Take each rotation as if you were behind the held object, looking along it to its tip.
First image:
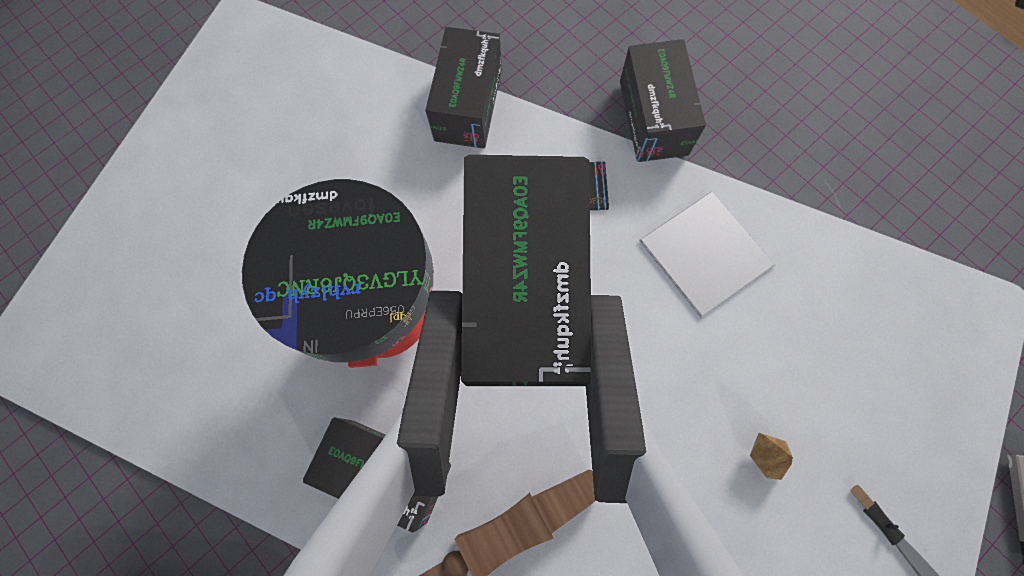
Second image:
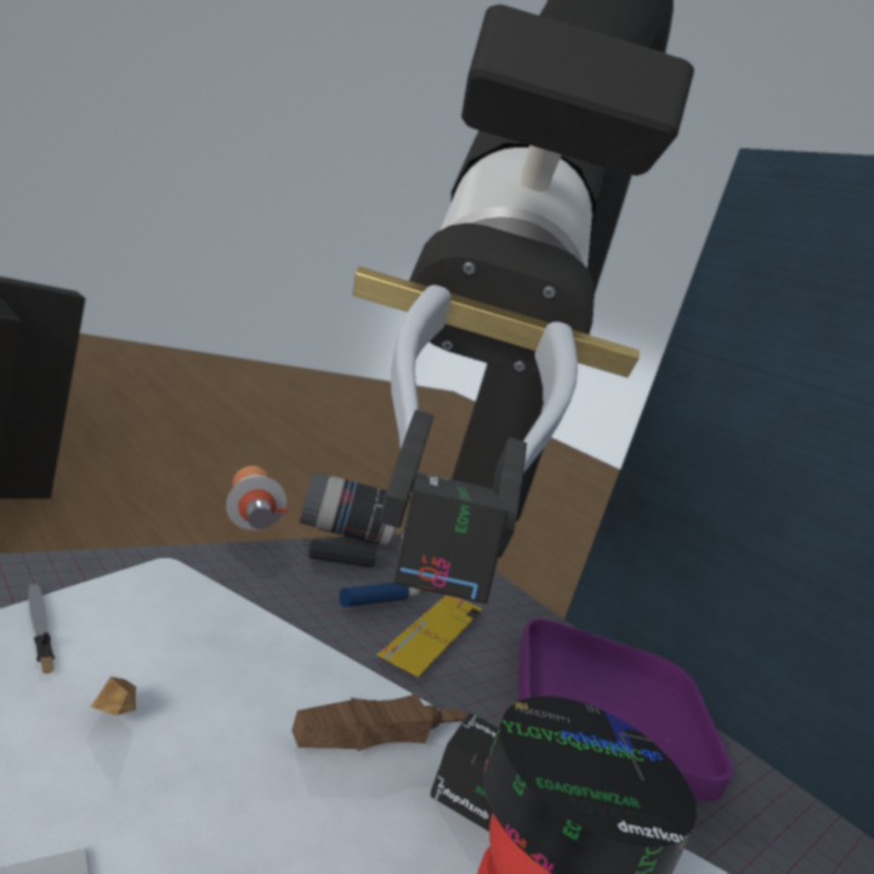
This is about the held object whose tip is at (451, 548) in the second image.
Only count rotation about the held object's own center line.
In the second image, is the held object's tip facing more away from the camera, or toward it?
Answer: toward

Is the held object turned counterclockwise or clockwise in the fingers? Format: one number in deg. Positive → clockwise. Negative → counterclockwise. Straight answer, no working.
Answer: 4
